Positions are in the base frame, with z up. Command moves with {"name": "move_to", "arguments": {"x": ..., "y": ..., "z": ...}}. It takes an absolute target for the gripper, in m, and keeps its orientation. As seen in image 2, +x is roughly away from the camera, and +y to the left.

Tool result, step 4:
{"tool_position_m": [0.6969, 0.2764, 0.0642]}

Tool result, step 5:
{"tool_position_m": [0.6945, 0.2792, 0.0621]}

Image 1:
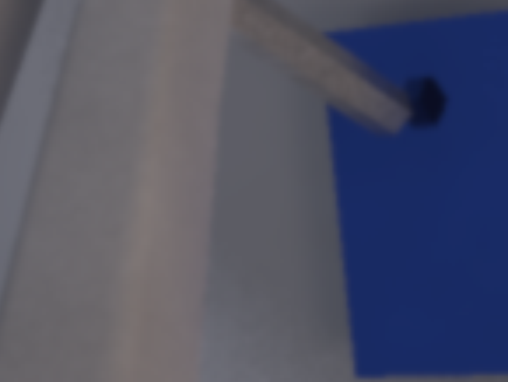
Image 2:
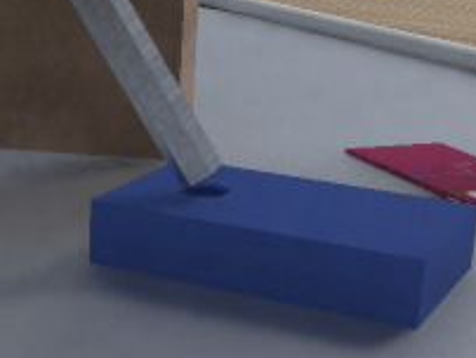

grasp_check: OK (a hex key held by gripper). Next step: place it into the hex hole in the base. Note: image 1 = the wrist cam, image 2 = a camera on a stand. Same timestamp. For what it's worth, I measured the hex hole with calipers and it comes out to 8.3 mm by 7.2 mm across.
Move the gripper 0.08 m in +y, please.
{"name": "move_to", "arguments": {"x": 0.6945, "y": 0.3592, "z": 0.0621}}
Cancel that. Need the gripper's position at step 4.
[0.6969, 0.2764, 0.0642]
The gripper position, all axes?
[0.6945, 0.2792, 0.0621]
